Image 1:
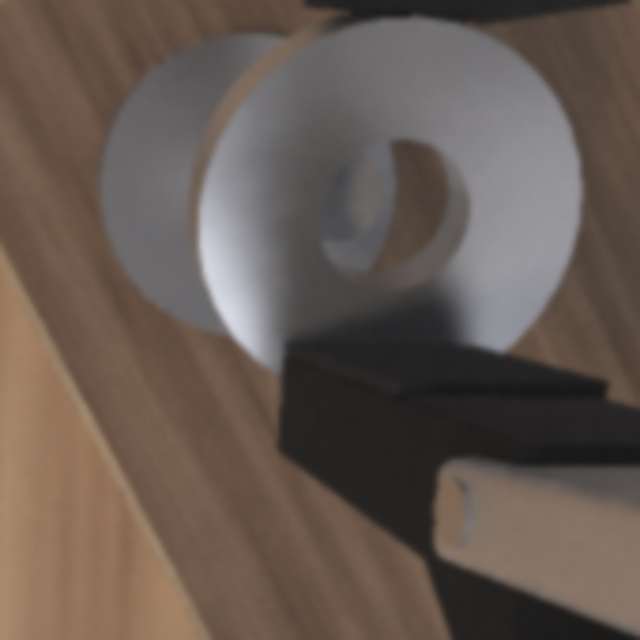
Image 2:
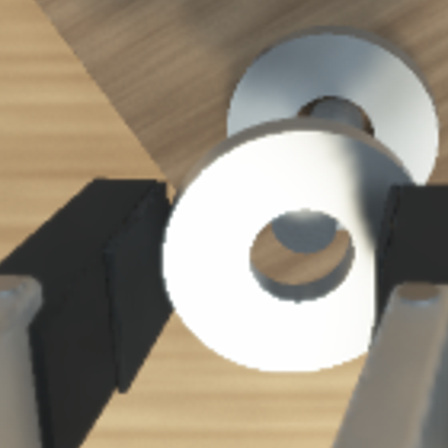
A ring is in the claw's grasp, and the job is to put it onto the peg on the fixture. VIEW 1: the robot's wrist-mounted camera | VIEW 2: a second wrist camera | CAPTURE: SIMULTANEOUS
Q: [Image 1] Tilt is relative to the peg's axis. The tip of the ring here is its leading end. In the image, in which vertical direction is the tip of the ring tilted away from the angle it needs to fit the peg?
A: Up
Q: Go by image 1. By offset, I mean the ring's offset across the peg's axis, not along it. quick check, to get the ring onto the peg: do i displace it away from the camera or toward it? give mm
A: toward the camera, 1.6 mm
